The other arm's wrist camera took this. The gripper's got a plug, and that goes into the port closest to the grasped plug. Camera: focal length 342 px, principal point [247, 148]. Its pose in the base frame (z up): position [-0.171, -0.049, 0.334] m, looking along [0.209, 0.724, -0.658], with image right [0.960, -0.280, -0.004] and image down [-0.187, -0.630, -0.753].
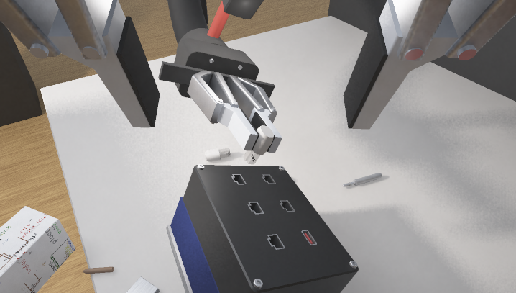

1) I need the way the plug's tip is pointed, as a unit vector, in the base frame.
[-0.44, 0.08, -0.90]
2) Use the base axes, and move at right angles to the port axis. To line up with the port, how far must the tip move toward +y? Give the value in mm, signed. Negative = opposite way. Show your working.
Move to the right ≈ -0.6 mm, along [0.79, -0.53, -0.30]
Move further from the camera ≈ 0.7 mm, along [0.47, 0.85, -0.25]
y: -0.6 × -0.53 + 0.7 × 0.85 = 0.9 mm
Answer: 0.9
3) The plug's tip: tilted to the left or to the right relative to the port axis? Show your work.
Tip at [249, 159]
30 mm back along its center line: [264, 135]
If it were straight, that would be at [261, 132]
The difference has a component of 4.1 px to the right
At about 1.18 px/mm, that's 4.1 / 1.18 = 3.5 mm
Its tail end leans asin(3.5 / 30) = 7° that way, so its tip points to the left
Answer: Left
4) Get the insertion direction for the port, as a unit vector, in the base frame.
[-0.39, -0.05, -0.92]
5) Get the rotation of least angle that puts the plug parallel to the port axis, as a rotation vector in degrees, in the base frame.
[-7, -3, 3]
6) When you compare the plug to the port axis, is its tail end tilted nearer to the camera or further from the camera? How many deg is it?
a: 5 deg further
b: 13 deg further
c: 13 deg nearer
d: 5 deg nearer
d
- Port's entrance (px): [239, 179]
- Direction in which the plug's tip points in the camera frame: [-0.44, 0.71, 0.56]
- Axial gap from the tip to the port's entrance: 23.9 mm
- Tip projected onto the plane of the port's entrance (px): [239, 180]
